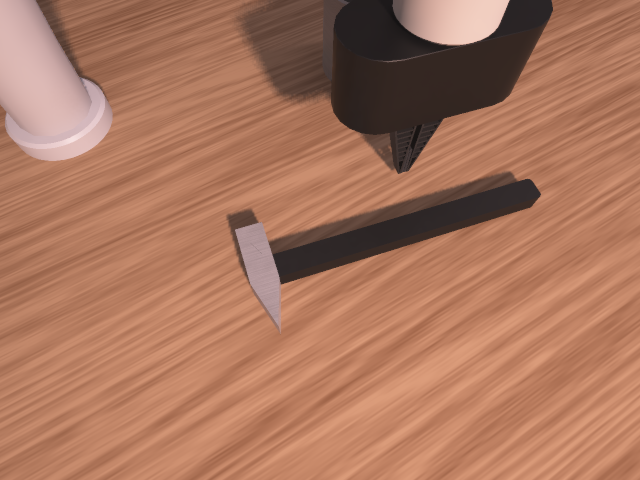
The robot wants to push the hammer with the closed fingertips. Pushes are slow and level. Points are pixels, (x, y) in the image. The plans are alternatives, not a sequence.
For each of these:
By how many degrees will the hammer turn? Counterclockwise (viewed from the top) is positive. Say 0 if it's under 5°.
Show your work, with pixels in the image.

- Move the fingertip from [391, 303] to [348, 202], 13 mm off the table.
Center of mass: [285, 262]
Looking along the push, its line passes 66 mm right of the center of mass.
Pushing on the right turns it counterclockwise.
Answer: 35

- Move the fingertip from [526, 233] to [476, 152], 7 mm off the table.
Center of mass: [285, 262]
Looking along the push, its line passes 198 mm right of the center of mass.
Pushing on the right turns it counterclockwise.
Answer: 19

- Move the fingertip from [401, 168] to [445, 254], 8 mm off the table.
Center of mass: [285, 262]
Looking along the push, its line passes 125 mm left of the center of mass.
Pushing on the left turns it clockwise.
Answer: -19

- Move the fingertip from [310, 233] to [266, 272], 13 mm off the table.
Center of mass: [285, 262]
Looking along the push, its line passes 4 mm right of the center of mass.
That leaves almost no lever to turn it.
Answer: 0

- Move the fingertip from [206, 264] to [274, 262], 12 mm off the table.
Center of mass: [285, 262]
The line of the push goes through the center of mass.
That leaves almost no lever to turn it.
Answer: 0

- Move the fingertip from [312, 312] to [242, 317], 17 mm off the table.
Center of mass: [285, 262]
Looking along the push, its line passes 44 mm left of the center of mass.
Pushing on the left turns it clockwise.
Answer: -30

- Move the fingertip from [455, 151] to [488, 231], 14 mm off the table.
Center of mass: [285, 262]
Looking along the push, its line passes 167 mm left of the center of mass.
Pushing on the left turns it clockwise.
Answer: -13
